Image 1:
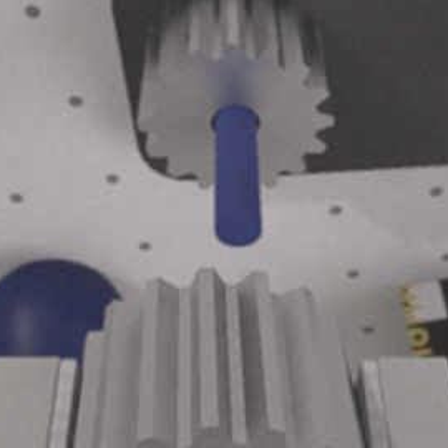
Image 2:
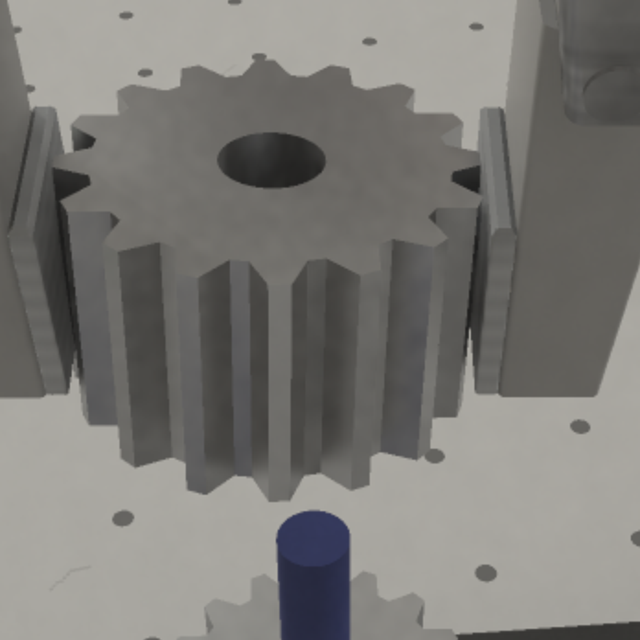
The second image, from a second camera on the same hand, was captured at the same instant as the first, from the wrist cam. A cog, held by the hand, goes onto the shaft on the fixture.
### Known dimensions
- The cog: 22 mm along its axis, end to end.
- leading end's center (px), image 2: [272, 367]
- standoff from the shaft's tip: 23.8 mm
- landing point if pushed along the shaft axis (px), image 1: [216, 229]
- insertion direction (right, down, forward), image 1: [0.00, -0.58, 0.81]
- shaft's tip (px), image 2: [313, 538]
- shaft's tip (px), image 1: [238, 231]
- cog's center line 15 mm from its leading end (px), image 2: [271, 232]

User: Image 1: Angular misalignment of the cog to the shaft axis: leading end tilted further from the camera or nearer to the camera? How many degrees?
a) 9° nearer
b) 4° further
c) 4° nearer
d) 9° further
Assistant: b

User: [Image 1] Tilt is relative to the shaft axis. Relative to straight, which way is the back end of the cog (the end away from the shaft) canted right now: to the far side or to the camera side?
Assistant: Camera side
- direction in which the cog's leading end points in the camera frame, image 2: [-0.04, 0.77, 0.63]
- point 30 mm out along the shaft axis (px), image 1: [242, 405]
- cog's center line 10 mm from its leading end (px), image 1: [218, 427]
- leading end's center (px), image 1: [216, 361]
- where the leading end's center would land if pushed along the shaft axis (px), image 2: [279, 536]
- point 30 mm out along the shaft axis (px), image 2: [308, 319]
